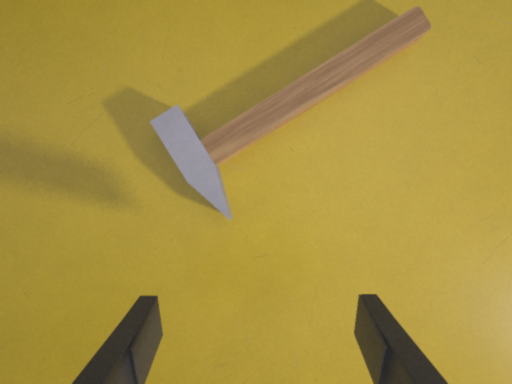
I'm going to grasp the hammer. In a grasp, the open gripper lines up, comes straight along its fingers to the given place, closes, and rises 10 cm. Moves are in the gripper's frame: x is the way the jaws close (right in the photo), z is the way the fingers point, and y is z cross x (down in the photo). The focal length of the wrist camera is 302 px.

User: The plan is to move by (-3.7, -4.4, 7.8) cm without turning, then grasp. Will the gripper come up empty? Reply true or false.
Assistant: true
